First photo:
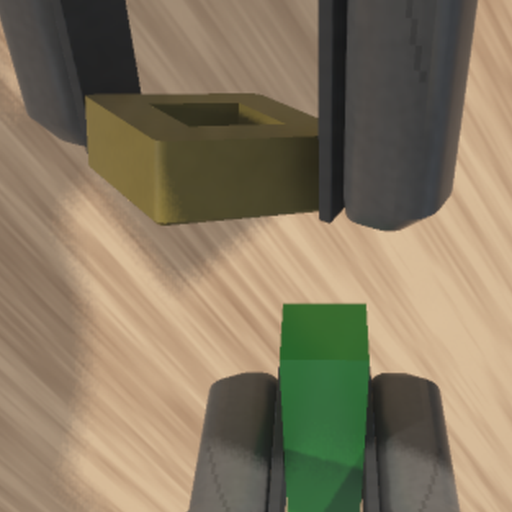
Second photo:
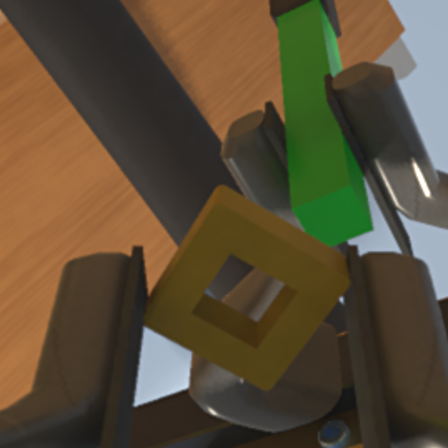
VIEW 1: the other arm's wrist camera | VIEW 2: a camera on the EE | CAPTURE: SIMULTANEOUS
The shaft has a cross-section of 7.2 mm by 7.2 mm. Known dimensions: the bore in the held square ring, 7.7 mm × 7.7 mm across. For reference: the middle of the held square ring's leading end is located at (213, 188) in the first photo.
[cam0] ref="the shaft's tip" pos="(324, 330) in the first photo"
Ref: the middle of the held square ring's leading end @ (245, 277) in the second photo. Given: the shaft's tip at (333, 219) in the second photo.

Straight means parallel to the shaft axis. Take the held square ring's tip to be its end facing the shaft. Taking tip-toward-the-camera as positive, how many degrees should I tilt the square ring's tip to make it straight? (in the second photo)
16.3 degrees
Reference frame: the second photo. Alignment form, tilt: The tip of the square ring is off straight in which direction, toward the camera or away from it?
The tip is off straight by 16.3° away from the camera.
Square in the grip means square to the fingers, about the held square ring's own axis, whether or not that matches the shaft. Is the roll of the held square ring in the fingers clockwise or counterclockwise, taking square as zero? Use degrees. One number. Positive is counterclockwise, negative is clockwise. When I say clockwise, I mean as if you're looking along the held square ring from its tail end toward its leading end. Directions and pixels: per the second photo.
-31.6
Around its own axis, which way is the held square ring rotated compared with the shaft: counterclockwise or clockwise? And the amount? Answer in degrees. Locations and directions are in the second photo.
Counterclockwise, 31.3°
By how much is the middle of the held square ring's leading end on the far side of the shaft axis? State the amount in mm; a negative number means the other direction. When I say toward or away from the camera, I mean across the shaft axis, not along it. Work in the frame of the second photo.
-1
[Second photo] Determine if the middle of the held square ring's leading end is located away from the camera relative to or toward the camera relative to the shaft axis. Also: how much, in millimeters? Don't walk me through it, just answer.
Toward, 1 mm
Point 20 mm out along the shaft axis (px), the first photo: (325, 96)
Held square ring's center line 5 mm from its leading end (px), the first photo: (215, 122)
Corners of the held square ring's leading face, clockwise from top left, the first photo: (86, 167), (255, 158), (348, 210), (157, 228)
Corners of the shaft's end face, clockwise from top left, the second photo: (291, 209), (350, 185), (374, 230), (317, 252)
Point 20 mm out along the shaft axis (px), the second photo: (351, 348)
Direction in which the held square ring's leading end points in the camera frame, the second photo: [0.03, -0.44, 0.90]
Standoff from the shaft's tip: 10 mm
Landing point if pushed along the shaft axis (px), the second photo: (245, 216)
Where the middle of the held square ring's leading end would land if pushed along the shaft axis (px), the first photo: (225, 292)
